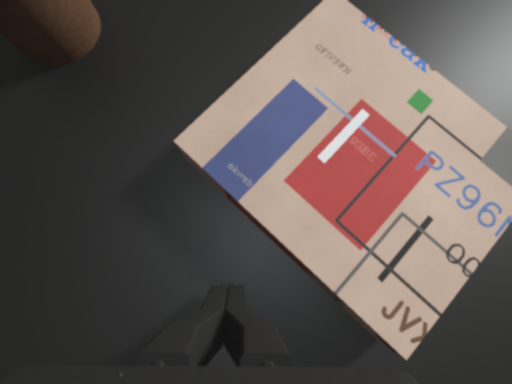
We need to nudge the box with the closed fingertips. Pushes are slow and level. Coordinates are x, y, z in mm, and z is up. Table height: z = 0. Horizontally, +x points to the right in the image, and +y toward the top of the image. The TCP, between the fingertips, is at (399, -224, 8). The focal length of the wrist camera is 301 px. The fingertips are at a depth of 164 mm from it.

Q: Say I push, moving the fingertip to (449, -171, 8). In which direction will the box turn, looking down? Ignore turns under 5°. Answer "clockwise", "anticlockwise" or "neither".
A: neither

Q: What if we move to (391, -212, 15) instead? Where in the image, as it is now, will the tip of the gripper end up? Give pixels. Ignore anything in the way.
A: (212, 279)

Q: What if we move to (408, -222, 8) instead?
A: (243, 296)

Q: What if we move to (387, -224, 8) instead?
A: (206, 300)
